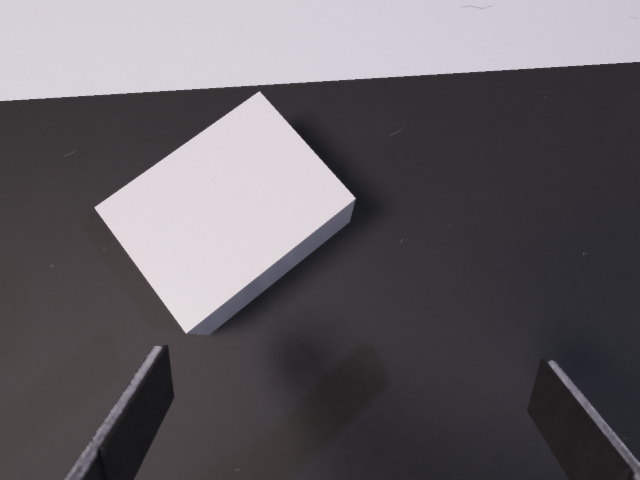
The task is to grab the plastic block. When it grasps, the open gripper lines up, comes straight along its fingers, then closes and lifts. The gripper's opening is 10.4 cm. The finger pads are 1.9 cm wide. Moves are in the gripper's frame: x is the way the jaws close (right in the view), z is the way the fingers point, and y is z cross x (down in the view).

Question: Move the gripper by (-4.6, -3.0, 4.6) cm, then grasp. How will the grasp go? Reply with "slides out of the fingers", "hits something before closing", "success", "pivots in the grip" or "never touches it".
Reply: slides out of the fingers

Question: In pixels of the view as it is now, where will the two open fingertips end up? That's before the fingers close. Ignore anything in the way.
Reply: (83, 218) and (365, 228)

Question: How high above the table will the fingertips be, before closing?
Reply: 3.4 cm

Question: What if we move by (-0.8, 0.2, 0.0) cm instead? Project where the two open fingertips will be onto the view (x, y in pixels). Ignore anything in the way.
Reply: (144, 375) and (504, 389)

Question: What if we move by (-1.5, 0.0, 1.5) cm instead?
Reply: (141, 338) and (463, 350)

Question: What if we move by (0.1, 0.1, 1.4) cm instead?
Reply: (190, 345) and (515, 357)

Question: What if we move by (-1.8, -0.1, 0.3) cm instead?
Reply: (115, 359) and (467, 373)

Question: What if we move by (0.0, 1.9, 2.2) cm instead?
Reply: (199, 374) and (491, 385)
